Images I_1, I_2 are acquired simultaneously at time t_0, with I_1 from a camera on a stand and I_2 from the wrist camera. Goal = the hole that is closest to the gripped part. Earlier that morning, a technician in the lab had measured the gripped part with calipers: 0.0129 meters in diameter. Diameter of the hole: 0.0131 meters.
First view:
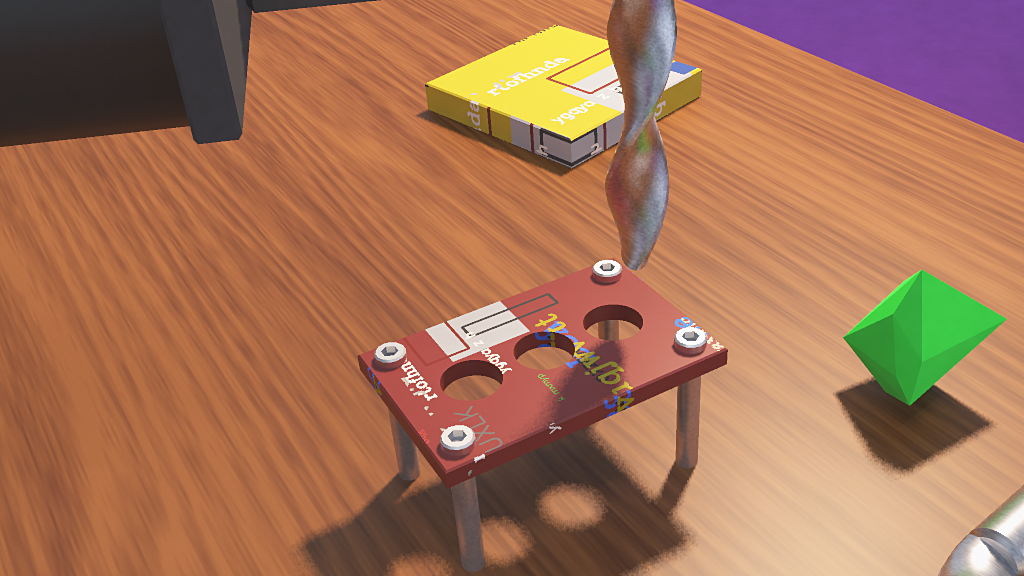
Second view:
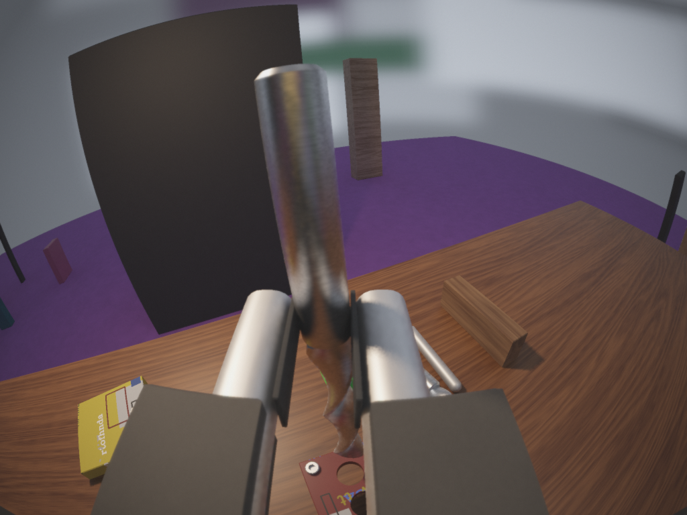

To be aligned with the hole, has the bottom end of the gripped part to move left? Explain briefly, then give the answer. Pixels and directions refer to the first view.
Lower end at [634, 253], hole at [613, 322]
Gap along the axis ≈ 17.4 mm
Pushed straight in, it lands at [635, 320]
Its miss has a component of 22.1 px right
Scale that way ≈ 4.63 px/mm
Offset = 22.1 / 4.63 = 4.8 mm
Answer: Yes
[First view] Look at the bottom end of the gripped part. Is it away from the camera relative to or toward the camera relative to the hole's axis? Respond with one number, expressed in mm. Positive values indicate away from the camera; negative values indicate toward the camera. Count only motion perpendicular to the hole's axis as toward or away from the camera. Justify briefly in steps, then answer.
The first view: lower end at [634, 253], hole at [613, 322]
The second view: lower end at [349, 452], hole at [350, 473]
Let g be the gap along the axis, d the offset away from the first view's camera, and s the offset to the right in the first view
s ≈ 4.8 mm
In the first view it looks 14.1 mm out along the axis: 0.8 g + 0.6 d - 0.01 s = 14.1
In the second view it looks 1.4 mm across the axis (right is positive): -0.93 d + 0.36 s = 1.4
Solving: g = 17.4 mm, d = 0.4 mm
Answer: 0.4
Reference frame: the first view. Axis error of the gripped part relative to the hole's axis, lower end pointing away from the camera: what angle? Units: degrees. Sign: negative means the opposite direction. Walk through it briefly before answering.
If it were straight, the gripped part would be seen about 57° from end-on
It's seen about 58° from end-on
Its back end leans 58 - 57 = 1° away from the camera, so its lower end points toward the camera
Answer: -1
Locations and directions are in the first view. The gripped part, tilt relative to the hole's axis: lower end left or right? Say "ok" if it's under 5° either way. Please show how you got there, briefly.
Lower end at [634, 253]
50 mm back along its center line: [642, 21]
If it were straight, that would be at [634, 23]
The difference has a component of 8.1 px right
At about 5.53 px/mm, that's 8.1 / 5.53 = 1.5 mm
Its back end leans asin(1.5 / 50) = 2° that way, so its lower end points left
Answer: ok
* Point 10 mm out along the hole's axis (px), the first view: [612, 284]
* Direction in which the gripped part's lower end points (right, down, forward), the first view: [0.04, 0.83, 0.56]
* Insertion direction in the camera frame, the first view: [0.07, 0.82, 0.57]
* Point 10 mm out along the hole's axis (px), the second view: [348, 467]
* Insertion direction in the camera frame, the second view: [0.07, 0.85, 0.52]
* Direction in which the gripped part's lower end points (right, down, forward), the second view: [0.09, 0.86, 0.50]
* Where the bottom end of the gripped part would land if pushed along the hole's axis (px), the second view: [351, 464]
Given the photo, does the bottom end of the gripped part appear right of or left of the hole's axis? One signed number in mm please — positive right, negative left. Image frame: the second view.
1.3
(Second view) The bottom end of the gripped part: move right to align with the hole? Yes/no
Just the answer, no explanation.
No
